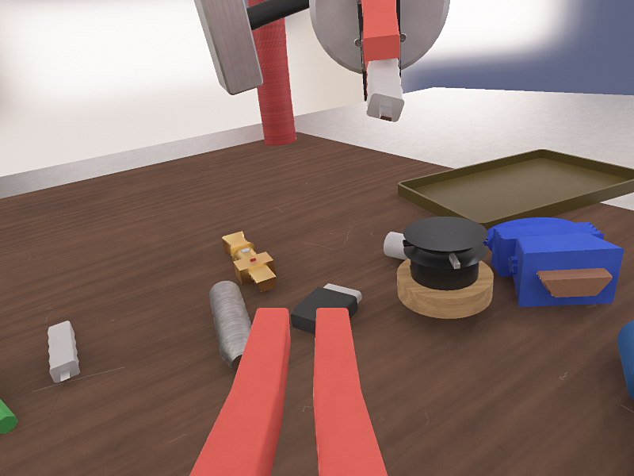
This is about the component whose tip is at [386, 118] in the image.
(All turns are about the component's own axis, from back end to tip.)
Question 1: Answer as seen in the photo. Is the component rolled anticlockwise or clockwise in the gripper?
clockwise

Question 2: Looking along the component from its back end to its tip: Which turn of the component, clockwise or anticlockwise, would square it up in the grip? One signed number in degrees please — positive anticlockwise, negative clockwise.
-19

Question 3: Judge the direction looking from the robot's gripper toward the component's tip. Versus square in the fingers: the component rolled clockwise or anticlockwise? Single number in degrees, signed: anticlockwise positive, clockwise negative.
19

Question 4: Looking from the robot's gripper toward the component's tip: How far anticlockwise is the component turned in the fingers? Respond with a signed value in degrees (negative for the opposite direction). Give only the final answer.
19
